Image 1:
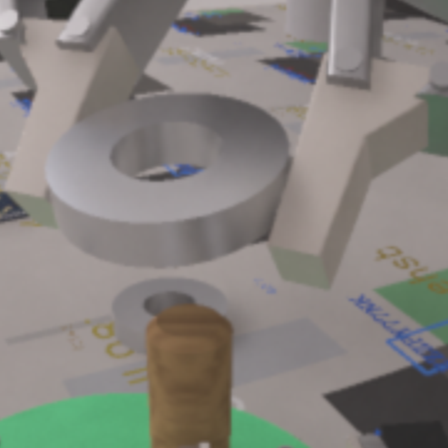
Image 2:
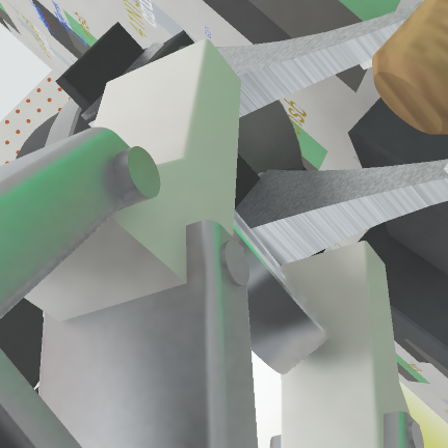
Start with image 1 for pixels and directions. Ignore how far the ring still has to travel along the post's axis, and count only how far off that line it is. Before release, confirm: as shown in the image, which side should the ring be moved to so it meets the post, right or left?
Right
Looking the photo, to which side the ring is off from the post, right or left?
Left
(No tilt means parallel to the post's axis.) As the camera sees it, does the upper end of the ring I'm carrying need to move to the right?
Yes
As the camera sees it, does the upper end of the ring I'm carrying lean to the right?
No
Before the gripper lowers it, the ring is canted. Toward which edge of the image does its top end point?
Left
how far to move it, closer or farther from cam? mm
farther, 6.6 mm
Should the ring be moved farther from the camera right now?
Yes
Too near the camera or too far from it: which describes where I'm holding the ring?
Too near the camera.
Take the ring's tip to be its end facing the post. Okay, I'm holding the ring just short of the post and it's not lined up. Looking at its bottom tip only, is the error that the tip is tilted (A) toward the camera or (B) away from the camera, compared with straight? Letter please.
B
